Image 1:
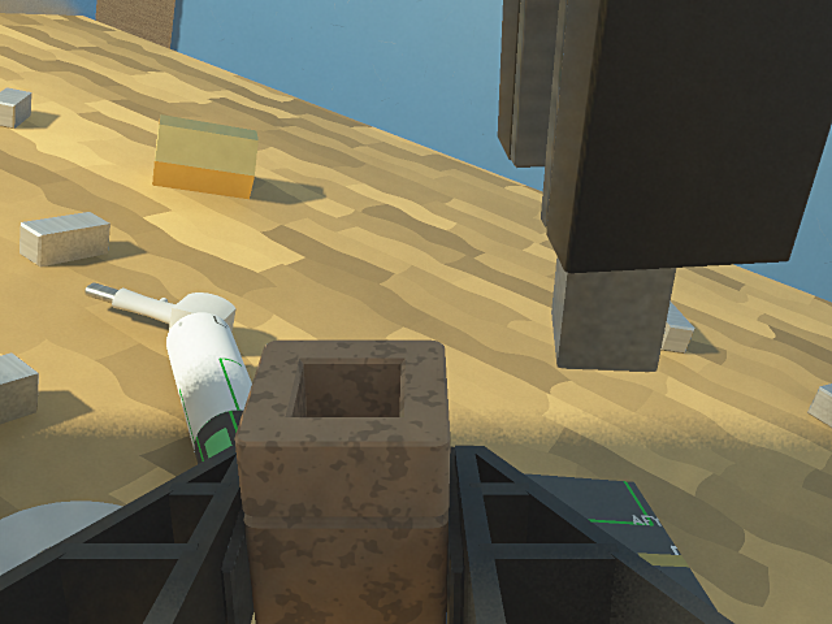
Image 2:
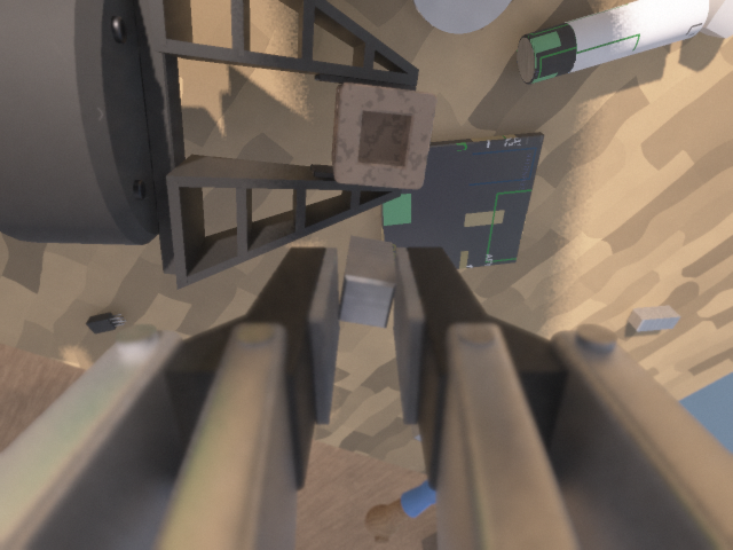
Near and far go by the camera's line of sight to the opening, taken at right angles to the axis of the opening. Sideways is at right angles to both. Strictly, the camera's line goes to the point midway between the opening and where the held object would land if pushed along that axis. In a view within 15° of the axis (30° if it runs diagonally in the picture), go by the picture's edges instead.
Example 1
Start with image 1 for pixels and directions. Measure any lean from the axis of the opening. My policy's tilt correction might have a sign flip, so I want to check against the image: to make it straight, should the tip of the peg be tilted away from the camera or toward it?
The tip should be tilted toward the camera.

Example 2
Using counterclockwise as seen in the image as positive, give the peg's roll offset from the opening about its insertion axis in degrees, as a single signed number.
-4

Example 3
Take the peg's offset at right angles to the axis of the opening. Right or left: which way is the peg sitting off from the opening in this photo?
right

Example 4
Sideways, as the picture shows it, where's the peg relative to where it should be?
Too far right

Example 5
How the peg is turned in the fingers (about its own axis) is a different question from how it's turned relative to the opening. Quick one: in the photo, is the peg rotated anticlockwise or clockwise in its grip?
It's rotated clockwise in its grip.

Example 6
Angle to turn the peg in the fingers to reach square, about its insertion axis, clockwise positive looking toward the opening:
-10°

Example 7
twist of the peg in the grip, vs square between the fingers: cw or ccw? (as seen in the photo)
cw
